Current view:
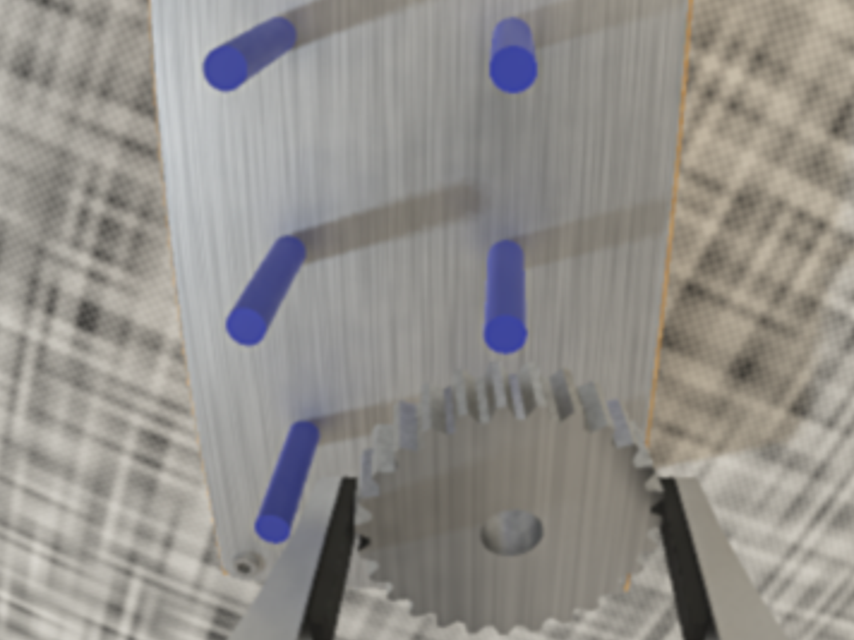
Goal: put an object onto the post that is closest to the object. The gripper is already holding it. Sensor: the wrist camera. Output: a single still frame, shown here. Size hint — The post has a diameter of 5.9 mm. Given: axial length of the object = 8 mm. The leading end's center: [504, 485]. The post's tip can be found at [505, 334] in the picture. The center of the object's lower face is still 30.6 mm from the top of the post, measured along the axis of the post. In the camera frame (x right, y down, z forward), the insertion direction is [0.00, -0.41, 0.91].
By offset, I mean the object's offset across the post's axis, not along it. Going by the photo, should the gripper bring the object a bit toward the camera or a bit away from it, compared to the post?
A bit toward the camera, 2.0 mm.
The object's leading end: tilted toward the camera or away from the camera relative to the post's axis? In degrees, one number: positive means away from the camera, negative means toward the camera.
-3
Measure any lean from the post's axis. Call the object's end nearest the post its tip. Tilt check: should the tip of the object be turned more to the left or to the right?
right
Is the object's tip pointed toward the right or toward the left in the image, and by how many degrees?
Toward the left, 6°
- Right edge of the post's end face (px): [527, 335]
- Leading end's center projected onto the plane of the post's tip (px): [505, 348]
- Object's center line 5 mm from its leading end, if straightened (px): [504, 514]
